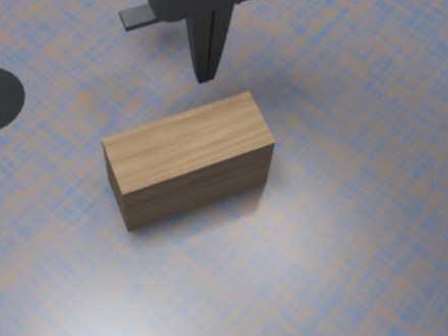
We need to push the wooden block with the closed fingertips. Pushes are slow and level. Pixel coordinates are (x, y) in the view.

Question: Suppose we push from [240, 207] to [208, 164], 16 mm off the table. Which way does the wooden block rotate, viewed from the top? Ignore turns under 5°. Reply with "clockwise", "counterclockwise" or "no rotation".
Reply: counterclockwise
